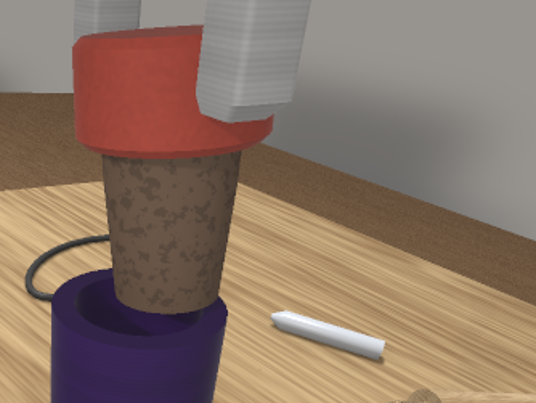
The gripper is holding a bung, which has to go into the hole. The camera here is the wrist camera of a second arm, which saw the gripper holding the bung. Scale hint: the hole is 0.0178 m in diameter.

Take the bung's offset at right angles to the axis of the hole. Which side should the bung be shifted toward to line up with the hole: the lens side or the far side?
the lens side
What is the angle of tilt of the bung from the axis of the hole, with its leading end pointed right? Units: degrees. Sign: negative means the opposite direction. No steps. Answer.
+4.3
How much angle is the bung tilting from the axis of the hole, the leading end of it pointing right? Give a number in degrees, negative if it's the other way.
+4.3
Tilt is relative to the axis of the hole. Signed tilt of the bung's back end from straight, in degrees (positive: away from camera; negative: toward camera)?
+2.4°
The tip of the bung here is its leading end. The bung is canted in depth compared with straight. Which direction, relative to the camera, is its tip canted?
Toward the camera
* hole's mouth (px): [138, 303]
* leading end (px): [166, 291]
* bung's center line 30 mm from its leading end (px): [173, 61]
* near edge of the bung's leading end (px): [164, 313]
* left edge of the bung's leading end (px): [115, 290]
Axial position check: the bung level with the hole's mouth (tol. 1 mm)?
yes
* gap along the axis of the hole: 1 mm
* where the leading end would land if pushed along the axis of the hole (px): [165, 296]
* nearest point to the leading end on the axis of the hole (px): [138, 298]
